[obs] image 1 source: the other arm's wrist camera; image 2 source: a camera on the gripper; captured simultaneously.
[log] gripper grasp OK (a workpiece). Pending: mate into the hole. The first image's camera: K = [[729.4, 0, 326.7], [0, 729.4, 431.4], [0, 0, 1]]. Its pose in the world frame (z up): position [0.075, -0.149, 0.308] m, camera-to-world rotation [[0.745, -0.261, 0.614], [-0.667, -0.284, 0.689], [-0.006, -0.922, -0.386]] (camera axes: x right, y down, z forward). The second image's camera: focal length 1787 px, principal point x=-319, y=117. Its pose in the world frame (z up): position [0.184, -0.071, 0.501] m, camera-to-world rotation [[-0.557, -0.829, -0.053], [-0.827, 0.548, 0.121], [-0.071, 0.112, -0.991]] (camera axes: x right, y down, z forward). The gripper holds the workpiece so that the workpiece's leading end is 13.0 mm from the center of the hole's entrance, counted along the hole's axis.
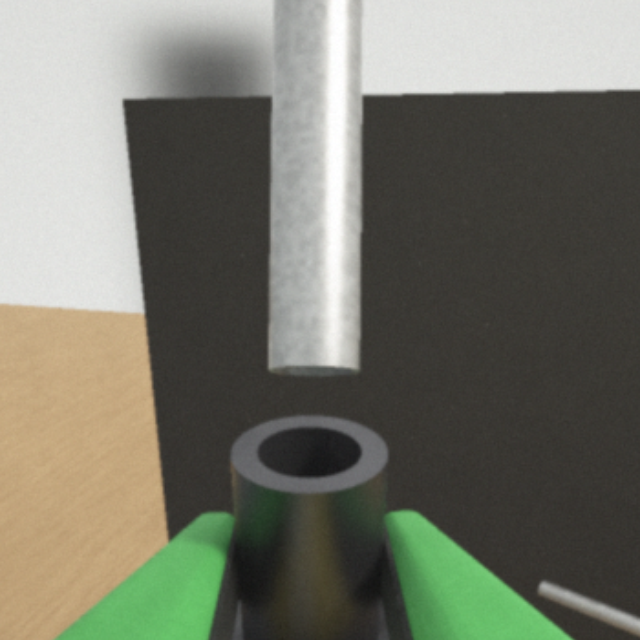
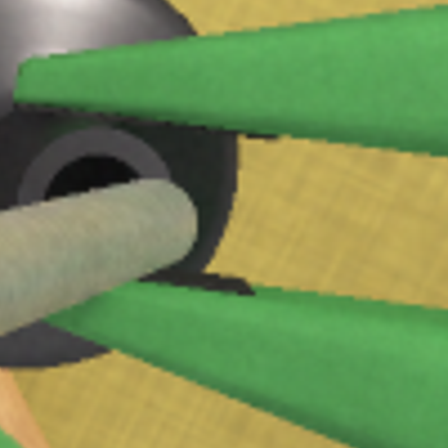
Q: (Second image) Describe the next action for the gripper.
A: Tilt the workpiece's tail end 29° right and 4° toward the bottom of the picture, pivoting on its tip. Shift the workpiece 3.7 mm left. Then push it straight in.
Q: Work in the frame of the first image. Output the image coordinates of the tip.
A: x=314, y=371
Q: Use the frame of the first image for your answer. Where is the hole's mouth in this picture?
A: x=309, y=450
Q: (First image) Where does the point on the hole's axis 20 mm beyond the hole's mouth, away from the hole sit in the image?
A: x=308, y=305
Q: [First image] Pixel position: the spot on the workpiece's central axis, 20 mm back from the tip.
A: x=315, y=206
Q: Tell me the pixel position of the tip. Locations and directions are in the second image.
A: x=152, y=222
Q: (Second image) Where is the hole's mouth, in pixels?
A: x=96, y=207
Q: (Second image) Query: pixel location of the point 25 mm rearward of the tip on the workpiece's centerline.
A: x=97, y=240
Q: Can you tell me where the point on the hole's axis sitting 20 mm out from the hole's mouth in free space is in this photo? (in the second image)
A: x=138, y=234
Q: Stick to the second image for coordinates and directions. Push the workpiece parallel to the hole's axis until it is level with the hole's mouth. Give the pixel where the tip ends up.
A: x=124, y=205
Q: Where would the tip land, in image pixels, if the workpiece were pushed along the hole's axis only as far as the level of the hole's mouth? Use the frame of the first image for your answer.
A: x=314, y=464
